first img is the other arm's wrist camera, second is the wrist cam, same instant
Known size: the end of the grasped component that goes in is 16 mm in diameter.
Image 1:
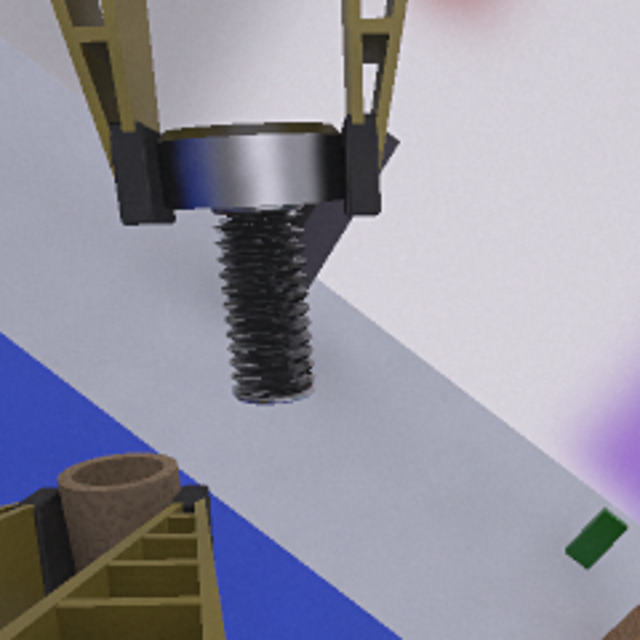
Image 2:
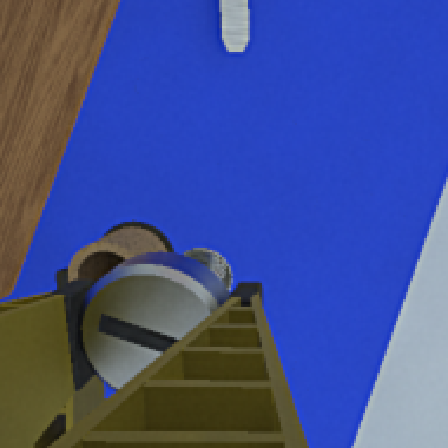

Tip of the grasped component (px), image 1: [274, 393]
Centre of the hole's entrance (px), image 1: [118, 470]
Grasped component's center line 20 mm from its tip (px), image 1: [264, 283]
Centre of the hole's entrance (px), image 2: [107, 279]
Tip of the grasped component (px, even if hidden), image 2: [203, 275]
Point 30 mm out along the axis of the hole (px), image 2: [60, 311]
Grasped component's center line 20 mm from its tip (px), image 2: [183, 300]
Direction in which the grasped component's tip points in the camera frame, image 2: [-0.02, -0.33, 0.94]
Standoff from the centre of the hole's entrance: 12.1 mm
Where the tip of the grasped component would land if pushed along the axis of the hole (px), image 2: [213, 265]
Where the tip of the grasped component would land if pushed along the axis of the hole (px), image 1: [280, 454]

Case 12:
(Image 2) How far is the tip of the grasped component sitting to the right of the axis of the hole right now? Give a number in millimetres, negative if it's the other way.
30.2

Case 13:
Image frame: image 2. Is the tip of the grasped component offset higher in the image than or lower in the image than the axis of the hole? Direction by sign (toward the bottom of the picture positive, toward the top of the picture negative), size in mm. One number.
-4.0
